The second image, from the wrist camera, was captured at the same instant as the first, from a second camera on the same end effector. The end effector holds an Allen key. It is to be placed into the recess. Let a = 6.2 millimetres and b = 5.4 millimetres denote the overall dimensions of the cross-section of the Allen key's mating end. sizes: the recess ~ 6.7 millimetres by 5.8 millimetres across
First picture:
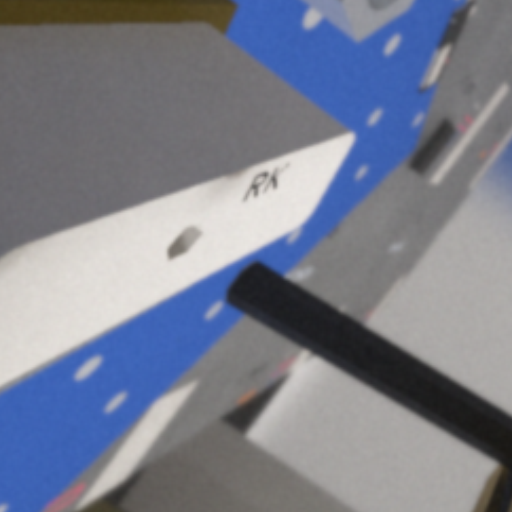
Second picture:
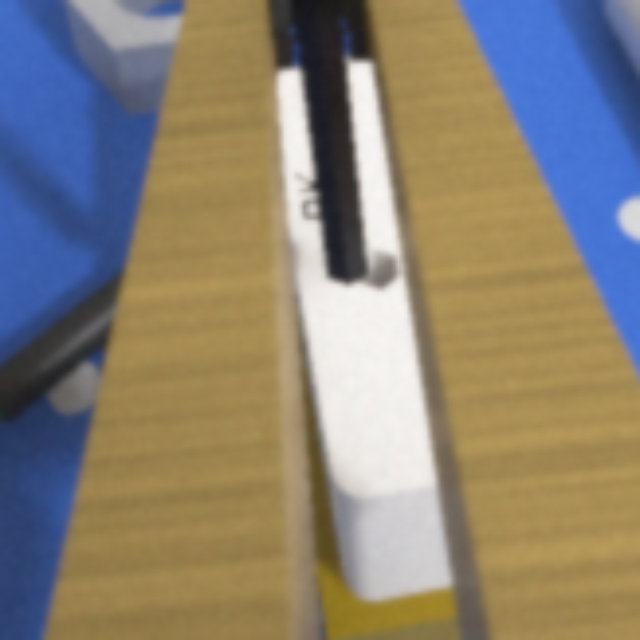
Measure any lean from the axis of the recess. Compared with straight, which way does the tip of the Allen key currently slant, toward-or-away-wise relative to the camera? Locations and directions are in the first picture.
Toward the camera

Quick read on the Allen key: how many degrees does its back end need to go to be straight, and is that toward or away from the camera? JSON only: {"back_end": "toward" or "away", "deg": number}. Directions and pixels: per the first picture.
{"back_end": "toward", "deg": 4}

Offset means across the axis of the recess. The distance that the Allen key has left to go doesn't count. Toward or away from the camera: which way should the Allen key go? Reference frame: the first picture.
Away from the camera
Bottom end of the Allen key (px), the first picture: (238, 279)
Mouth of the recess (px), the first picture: (185, 240)
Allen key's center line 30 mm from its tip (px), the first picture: (448, 405)
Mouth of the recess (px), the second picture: (377, 268)
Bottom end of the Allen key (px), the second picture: (347, 268)
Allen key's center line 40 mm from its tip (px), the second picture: (318, 23)
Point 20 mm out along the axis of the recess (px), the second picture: (372, 176)
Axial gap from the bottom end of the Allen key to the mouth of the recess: 10 mm
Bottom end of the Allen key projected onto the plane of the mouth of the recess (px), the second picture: (350, 313)
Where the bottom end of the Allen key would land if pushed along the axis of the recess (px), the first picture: (165, 227)

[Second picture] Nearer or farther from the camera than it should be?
nearer

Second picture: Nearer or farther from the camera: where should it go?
farther
